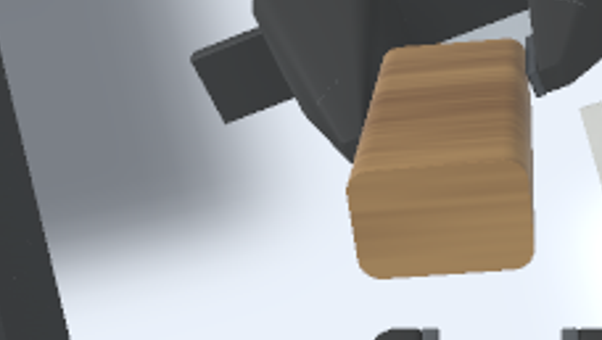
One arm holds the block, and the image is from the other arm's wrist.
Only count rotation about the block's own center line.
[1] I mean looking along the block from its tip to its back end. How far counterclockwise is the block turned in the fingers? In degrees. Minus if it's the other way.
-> -17
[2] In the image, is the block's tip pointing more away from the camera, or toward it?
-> toward
